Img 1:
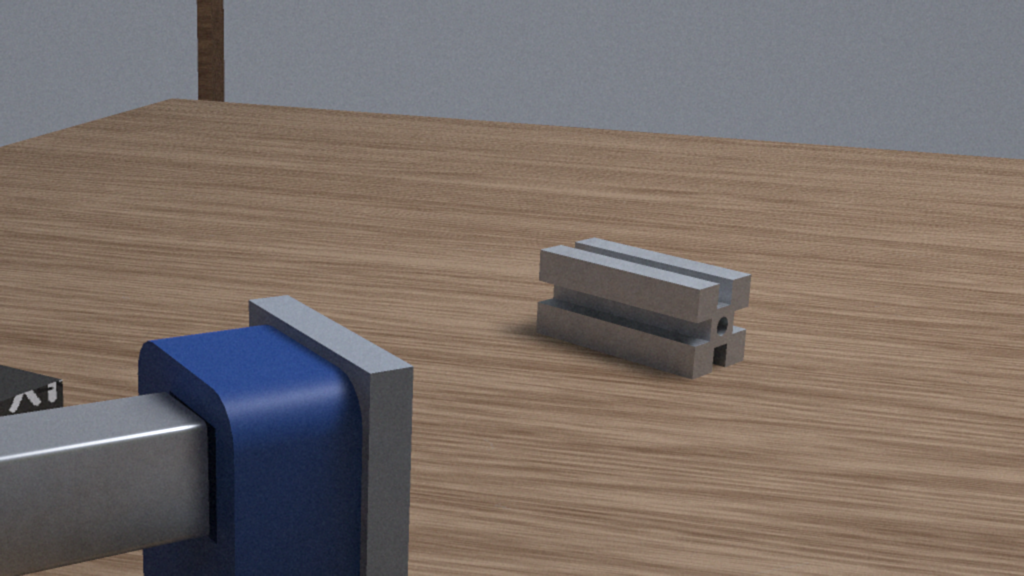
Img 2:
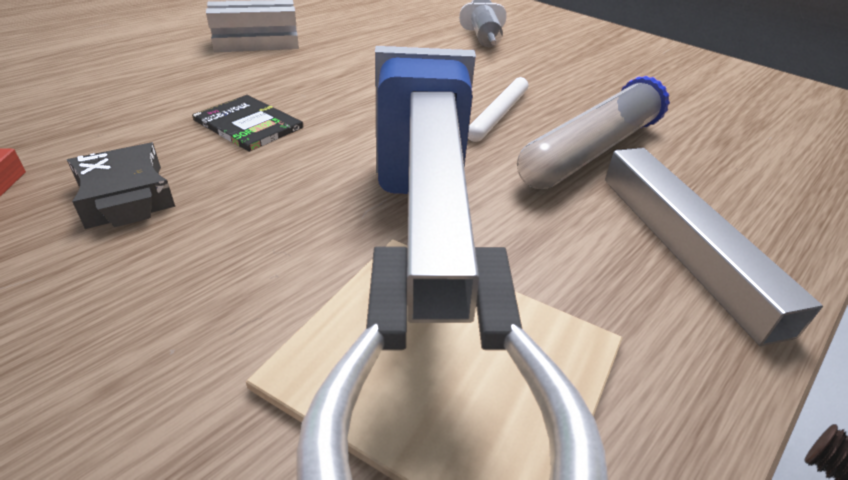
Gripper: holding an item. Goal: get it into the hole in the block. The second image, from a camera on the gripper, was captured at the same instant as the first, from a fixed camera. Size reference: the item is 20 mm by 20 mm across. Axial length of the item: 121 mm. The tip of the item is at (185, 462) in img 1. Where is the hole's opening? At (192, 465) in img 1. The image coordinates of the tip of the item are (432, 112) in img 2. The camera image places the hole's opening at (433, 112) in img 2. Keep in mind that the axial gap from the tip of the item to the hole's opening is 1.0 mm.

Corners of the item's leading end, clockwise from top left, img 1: (162, 389), (206, 422), (209, 538), (166, 498)
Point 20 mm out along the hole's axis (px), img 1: (73, 488)
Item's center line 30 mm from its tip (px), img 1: (2, 495)
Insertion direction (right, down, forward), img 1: [0.83, -0.11, 0.55]
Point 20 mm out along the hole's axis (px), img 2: (434, 133)
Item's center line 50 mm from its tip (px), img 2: (435, 169)
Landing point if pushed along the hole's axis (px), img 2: (432, 111)
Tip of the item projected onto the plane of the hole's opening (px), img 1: (191, 461)
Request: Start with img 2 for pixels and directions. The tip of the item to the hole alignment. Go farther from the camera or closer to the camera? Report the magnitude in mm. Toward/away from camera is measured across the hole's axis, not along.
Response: Farther, 0.7 mm
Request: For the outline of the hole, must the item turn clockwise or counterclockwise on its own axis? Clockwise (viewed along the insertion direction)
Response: Clockwise
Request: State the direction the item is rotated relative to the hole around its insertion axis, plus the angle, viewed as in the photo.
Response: counterclockwise, 2°
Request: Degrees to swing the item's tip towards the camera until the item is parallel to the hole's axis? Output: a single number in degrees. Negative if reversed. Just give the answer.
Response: 0
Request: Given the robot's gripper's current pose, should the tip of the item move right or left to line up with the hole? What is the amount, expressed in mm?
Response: Right, 0.6 mm
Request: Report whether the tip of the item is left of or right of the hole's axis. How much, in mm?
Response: Left, 0.6 mm
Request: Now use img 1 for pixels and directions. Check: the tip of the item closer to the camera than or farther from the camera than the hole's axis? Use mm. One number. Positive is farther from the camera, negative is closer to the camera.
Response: +0.4
